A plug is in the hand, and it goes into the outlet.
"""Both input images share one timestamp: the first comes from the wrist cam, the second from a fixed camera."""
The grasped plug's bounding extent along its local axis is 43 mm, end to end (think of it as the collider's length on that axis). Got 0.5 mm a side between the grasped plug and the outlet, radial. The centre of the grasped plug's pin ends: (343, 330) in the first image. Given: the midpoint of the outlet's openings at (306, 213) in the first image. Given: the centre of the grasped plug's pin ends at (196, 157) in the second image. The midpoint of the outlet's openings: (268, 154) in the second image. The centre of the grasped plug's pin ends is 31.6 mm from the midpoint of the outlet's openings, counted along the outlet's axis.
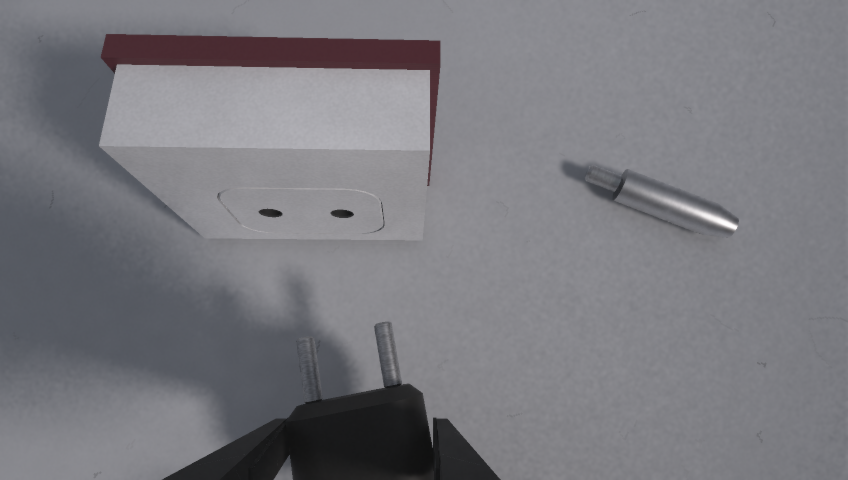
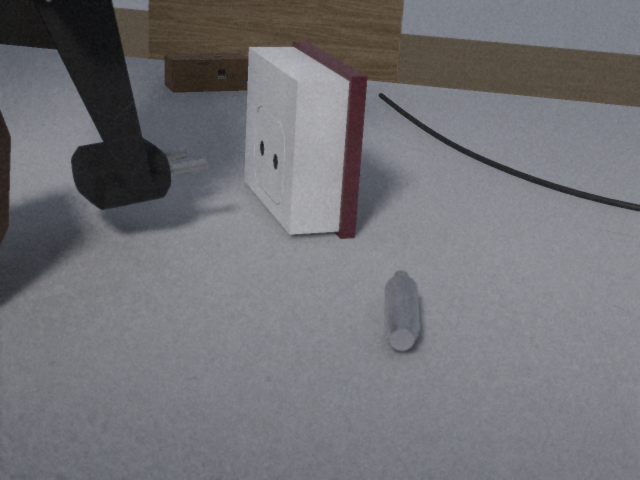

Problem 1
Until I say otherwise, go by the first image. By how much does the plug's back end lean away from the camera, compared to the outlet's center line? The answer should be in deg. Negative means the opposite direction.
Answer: 3
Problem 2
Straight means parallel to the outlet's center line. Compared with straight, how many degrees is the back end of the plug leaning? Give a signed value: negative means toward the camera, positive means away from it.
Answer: +3°
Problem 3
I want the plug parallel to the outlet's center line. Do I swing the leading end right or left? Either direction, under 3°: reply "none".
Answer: right
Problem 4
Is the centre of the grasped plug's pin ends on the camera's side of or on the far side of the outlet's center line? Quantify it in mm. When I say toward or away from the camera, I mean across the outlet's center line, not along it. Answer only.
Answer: camera's side, 5 mm
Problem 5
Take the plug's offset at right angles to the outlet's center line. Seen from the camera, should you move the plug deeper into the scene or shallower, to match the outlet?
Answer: Deeper
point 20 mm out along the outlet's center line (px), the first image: (300, 286)
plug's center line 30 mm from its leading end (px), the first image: (363, 459)
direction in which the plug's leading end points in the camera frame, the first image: [-0.19, -0.96, 0.22]
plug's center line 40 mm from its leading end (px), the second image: (91, 177)
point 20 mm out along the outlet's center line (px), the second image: (218, 156)
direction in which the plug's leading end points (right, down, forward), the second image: [0.87, -0.21, 0.45]
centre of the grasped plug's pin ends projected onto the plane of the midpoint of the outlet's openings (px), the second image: (277, 154)
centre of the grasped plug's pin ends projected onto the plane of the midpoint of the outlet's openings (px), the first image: (349, 209)
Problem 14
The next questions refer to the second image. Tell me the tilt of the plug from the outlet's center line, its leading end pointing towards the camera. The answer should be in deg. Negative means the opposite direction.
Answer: -9
